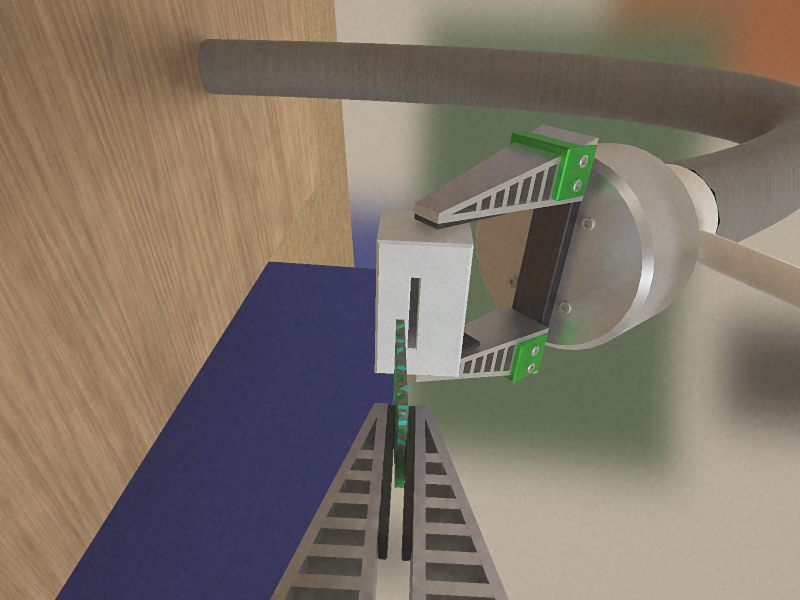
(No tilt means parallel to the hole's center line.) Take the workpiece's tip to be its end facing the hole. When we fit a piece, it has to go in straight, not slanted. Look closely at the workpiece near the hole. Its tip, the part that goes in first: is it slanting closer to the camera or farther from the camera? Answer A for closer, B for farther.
A

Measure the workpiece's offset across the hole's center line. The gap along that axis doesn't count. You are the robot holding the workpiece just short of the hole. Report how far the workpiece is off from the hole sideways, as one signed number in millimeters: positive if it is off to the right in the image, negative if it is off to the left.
-3.5 mm

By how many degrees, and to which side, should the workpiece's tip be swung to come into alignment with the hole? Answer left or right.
3 degrees, right
